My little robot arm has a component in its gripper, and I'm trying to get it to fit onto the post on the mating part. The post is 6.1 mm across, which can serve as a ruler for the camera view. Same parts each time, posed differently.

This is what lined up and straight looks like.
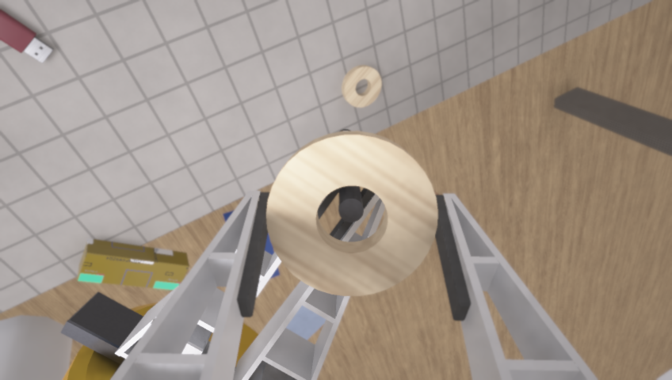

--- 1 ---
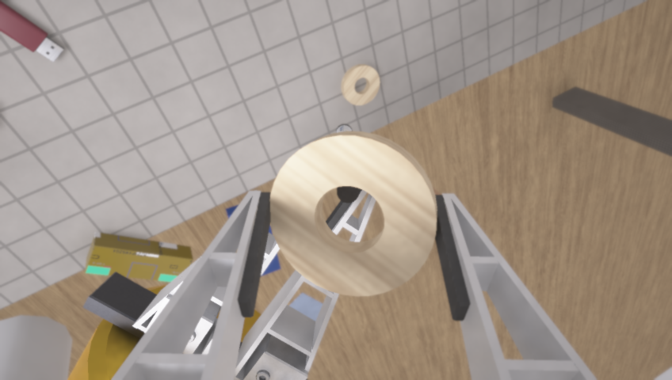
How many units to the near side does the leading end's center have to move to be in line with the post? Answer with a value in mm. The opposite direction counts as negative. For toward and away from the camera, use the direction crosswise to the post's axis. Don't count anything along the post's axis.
+1
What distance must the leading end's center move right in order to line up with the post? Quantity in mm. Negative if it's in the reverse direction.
-1

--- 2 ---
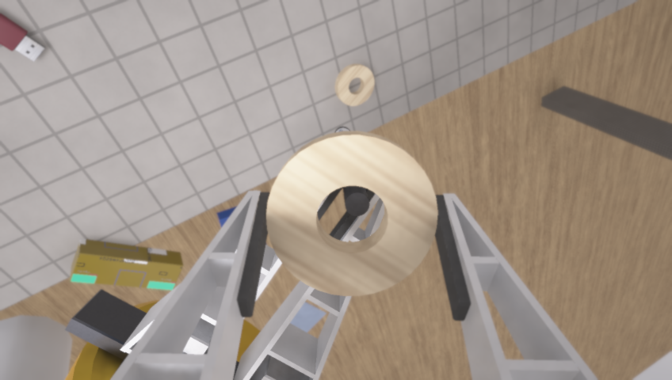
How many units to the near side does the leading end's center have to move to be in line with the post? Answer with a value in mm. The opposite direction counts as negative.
0
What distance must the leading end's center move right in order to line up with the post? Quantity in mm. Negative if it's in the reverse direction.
+2
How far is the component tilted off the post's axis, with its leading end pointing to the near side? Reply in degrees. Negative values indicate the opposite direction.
0
